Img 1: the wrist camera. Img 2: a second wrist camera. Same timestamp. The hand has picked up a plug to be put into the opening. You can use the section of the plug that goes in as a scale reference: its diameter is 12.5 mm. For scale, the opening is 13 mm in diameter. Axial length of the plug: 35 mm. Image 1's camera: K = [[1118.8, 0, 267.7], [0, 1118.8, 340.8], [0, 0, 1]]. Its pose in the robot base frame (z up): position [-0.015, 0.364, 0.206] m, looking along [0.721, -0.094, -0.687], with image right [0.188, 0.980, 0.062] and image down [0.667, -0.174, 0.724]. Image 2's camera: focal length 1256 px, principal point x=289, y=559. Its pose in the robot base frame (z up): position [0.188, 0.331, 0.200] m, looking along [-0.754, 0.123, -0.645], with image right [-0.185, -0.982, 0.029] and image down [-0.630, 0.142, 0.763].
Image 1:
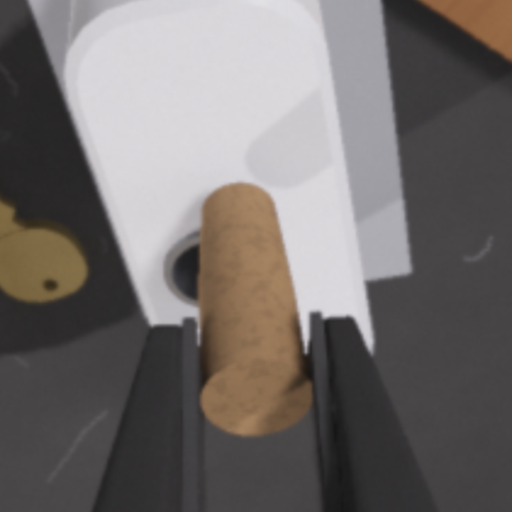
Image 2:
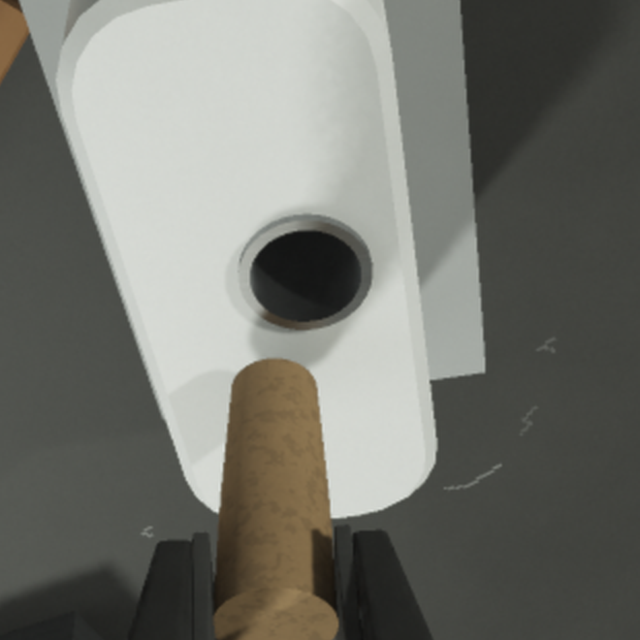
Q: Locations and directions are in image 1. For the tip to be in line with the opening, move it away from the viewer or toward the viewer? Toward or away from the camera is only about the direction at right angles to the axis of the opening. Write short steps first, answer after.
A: Image 1: tip at x=238, y=212, opening at x=214, y=273
Image 2: tip at x=274, y=390, opening at x=305, y=277
Let g be the gap along the axis, d the offset away from image 1's camera, and s the offset to the right in image 1
s ≈ 4.0 mm
In image 1 it looks -8.3 mm out along the axis: 0.68 g + 0.73 d - 0.01 s = -8.3
In image 2 it looks 13.2 mm out along the axis: 0.6 g - 0.8 d - 0.04 s = 13.2
Solving: g = 3.2 mm, d = -14.3 mm
Final answer: away
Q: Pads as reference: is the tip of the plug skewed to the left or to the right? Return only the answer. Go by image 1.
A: left
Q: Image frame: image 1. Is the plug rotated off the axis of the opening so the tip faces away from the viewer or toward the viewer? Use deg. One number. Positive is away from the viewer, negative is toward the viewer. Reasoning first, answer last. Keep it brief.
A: Tip at x=238, y=212
30 mm back along its center line: x=254, y=366
If it were straight, that would be at x=249, y=372
The difference has a component of 5.3 px toward the viewer
At about 5.52 px/mm, that's 5.3 / 5.52 = 1.0 mm
Its back end leans asin(1.0 / 30) = 2° that way, so its tip points away from the viewer
Final answer: 2
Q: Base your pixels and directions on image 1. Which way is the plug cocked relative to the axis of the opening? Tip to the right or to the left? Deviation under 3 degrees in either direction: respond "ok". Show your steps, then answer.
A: Tip at x=238, y=212
30 mm back along its center line: x=254, y=366
If it were straight, that would be at x=249, y=372
The difference has a component of 4.8 px to the right
At about 8.24 px/mm, that's 4.8 / 8.24 = 0.6 mm
Its back end leans asin(0.6 / 30) = 1° that way, so its tip points to the left
Final answer: ok
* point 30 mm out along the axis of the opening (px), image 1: x=221, y=427
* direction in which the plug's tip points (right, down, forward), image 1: [-0.08, -0.70, 0.71]
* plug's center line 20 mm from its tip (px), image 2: x=274, y=514
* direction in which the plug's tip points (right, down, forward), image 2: [-0.01, -0.78, 0.62]
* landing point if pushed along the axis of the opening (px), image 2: x=273, y=372
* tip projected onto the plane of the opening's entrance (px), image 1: x=237, y=197
